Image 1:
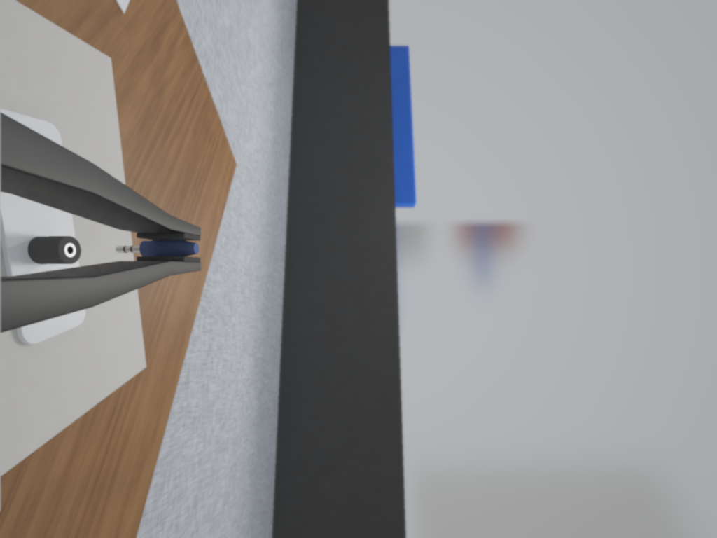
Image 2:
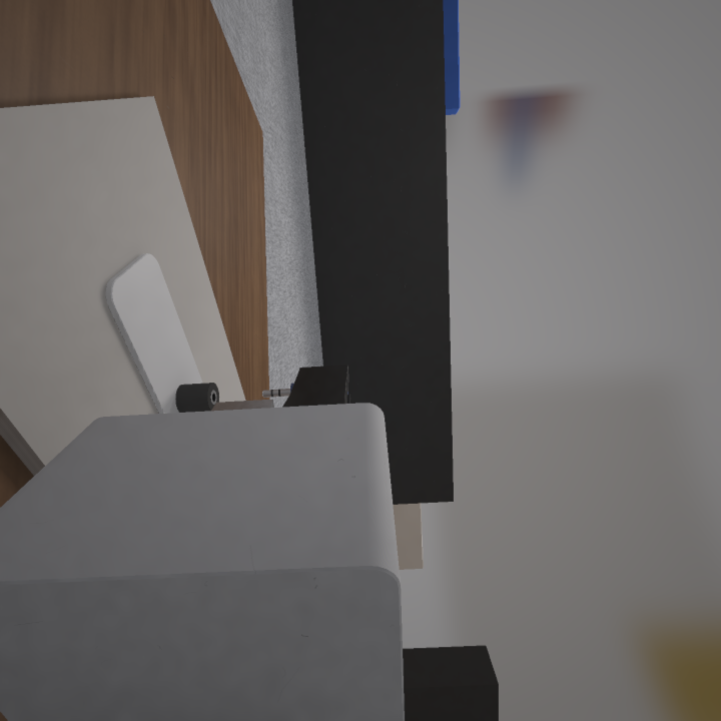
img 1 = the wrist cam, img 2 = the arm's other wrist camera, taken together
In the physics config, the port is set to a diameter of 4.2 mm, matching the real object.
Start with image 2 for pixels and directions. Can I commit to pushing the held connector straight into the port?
Yes. It's lined up and straight, so push it straight in.
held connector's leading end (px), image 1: (117, 249)
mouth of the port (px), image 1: (70, 250)
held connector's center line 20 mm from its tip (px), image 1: (156, 248)
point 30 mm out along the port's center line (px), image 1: (129, 249)
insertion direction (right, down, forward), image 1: [-1.00, 0.01, 0.00]
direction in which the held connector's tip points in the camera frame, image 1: [-1.00, 0.01, 0.00]
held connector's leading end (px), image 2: (263, 393)
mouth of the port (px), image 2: (213, 397)
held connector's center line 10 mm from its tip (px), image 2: (283, 392)
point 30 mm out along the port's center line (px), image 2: (276, 393)
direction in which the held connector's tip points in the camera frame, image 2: [-1.00, 0.07, 0.03]
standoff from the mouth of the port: 24 mm
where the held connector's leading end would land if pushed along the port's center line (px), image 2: (213, 396)
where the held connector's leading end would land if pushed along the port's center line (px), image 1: (70, 249)
